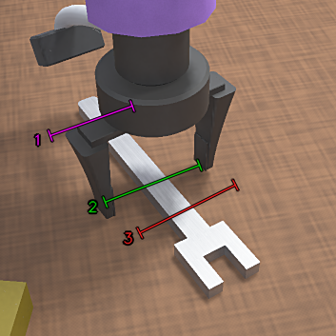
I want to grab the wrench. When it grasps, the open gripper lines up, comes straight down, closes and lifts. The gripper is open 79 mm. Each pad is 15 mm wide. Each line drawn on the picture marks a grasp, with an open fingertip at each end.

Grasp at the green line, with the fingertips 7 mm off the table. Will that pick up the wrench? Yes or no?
Yes
